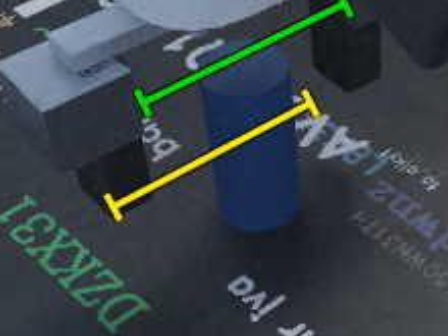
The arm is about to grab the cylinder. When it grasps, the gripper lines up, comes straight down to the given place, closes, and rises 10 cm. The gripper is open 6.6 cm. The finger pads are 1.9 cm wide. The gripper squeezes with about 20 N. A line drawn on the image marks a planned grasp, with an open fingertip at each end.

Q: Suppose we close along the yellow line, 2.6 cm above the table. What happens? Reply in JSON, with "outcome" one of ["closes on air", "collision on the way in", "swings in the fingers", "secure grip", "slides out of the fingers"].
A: {"outcome": "secure grip"}
